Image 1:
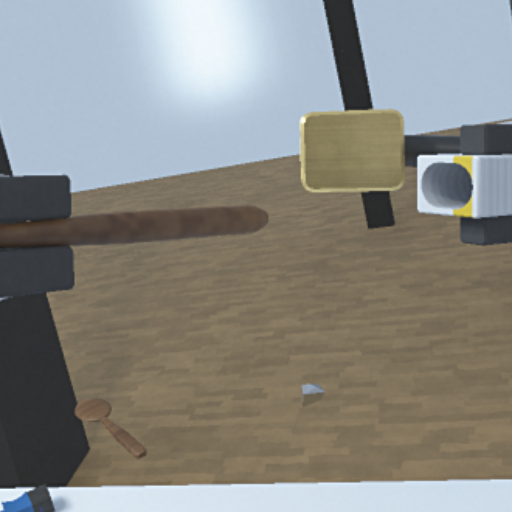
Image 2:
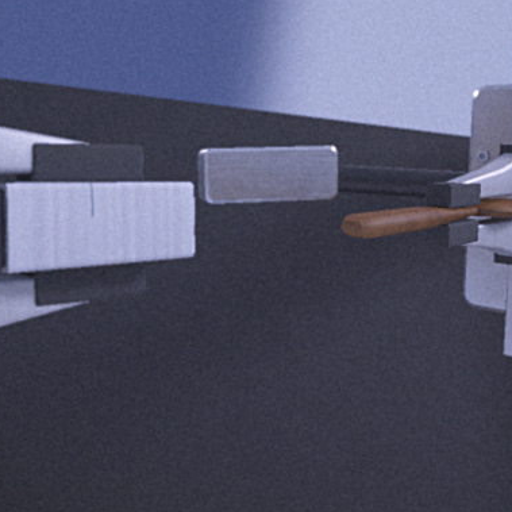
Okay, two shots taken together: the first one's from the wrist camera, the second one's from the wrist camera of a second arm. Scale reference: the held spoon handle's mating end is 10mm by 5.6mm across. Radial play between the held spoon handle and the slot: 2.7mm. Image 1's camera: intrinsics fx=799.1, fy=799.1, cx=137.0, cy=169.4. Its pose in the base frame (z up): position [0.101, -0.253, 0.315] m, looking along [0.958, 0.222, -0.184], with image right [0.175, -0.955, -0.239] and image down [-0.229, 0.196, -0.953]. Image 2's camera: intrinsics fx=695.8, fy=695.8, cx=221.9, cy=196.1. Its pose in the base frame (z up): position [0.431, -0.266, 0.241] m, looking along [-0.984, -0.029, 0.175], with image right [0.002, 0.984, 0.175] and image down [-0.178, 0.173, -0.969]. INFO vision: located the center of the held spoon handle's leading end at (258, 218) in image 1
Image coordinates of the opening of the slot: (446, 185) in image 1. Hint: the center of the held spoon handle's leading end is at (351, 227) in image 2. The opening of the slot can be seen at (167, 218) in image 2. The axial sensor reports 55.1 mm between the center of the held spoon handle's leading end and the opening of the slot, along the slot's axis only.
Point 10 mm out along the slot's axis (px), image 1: (415, 187)
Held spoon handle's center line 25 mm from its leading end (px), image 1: (162, 224)
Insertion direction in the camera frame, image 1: [0.89, -0.03, 0.46]
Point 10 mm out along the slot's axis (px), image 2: (208, 216)
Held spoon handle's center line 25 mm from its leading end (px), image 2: (400, 220)
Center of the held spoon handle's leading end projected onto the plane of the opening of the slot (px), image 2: (166, 239)
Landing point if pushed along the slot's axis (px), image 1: (448, 203)
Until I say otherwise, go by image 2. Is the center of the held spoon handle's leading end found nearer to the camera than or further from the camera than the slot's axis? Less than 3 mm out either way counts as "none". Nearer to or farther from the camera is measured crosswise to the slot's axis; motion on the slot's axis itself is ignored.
none
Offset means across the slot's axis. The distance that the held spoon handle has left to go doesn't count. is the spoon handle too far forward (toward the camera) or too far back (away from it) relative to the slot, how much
too far back, 1 mm
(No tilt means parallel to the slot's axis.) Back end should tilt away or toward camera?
toward
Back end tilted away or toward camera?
away
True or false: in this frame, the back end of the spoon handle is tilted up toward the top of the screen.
True
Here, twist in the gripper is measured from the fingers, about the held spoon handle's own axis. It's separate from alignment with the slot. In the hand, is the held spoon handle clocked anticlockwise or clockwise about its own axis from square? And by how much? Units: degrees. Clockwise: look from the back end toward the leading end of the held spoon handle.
0°
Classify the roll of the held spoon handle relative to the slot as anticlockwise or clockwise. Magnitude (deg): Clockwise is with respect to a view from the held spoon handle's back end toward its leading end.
5° anticlockwise
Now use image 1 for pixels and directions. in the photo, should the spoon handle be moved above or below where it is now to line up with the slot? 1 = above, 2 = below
1
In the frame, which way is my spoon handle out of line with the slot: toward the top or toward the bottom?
bottom
